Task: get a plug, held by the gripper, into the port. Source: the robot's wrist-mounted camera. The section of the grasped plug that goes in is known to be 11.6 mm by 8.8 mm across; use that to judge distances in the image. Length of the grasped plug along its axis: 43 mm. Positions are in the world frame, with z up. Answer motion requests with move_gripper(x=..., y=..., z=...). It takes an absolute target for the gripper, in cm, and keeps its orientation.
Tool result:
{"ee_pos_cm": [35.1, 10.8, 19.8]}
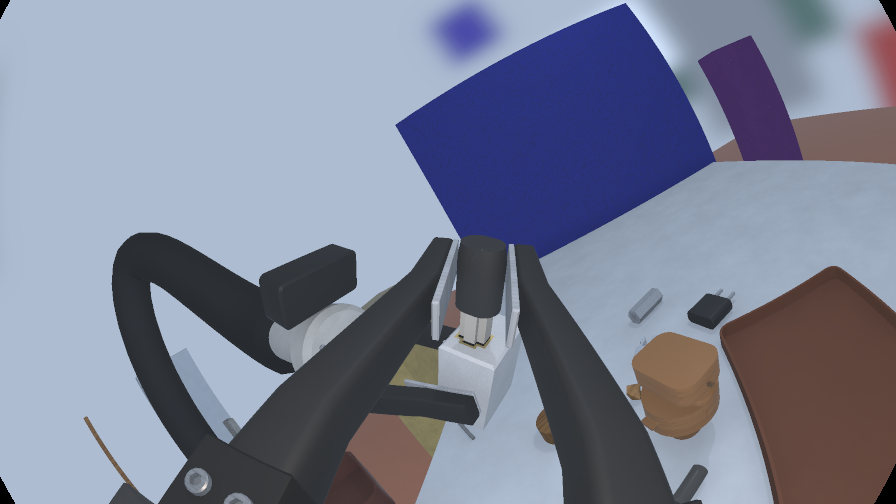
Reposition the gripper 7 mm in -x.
move_gripper(x=34.4, y=10.8, z=19.8)
